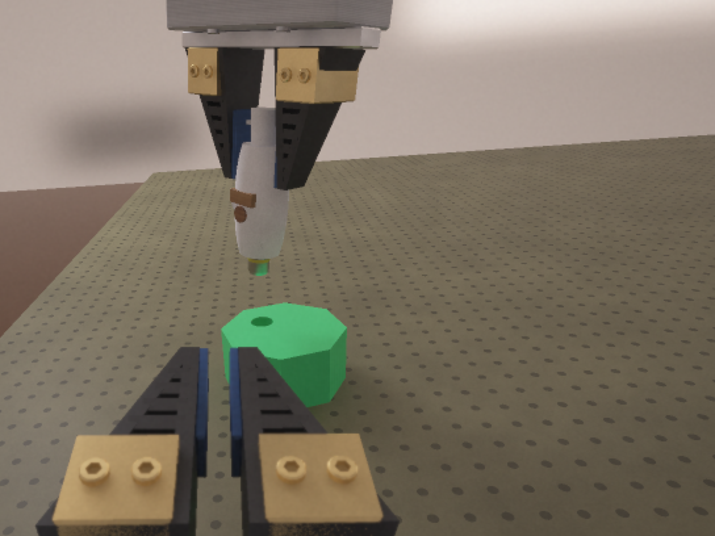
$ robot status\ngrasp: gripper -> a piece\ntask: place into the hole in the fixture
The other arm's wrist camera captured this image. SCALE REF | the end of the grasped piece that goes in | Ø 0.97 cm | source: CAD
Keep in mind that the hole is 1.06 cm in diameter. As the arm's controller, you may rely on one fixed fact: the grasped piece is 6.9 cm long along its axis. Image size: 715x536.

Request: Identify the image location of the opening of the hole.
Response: (262, 321)

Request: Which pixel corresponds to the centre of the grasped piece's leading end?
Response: (258, 272)

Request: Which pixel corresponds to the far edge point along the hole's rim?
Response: (261, 316)

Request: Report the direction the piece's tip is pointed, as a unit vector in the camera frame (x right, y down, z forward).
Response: [-0.02, 0.90, 0.44]

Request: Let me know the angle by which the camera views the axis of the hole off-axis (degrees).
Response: 64

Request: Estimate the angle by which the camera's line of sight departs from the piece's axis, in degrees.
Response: 69

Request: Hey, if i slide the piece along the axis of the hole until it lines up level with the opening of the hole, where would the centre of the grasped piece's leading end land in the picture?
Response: (261, 323)

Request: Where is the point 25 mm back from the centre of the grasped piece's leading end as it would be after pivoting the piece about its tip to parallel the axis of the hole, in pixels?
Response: (255, 218)

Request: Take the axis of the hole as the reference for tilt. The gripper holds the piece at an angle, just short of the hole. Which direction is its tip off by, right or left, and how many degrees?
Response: Left, 5 degrees

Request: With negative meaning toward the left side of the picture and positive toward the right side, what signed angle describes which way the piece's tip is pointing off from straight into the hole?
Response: -5°

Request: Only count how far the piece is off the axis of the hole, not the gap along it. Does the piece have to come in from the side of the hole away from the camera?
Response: No

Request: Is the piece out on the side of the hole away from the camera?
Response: No
